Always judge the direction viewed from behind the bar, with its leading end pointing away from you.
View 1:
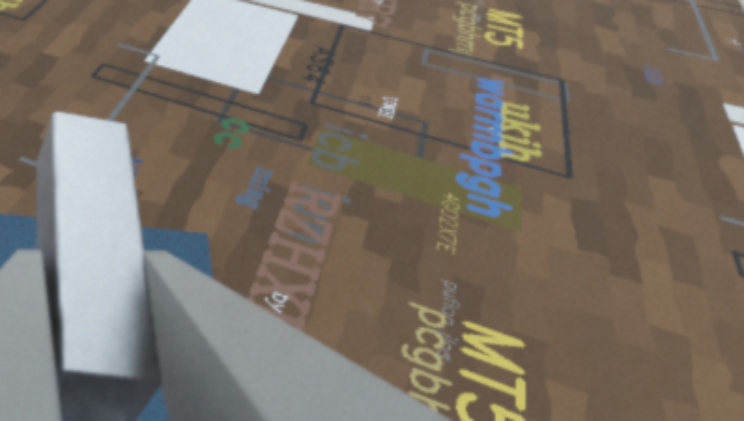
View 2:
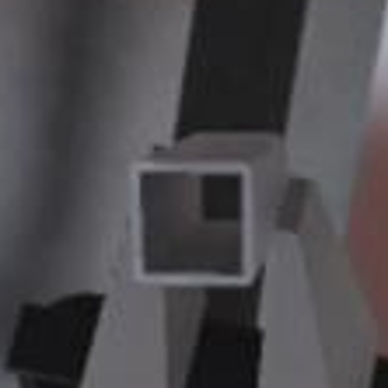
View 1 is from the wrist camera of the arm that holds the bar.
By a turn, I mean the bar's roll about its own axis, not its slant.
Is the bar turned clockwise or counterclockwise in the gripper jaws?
clockwise
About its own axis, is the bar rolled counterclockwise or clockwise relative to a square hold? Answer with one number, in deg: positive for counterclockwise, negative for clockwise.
-12
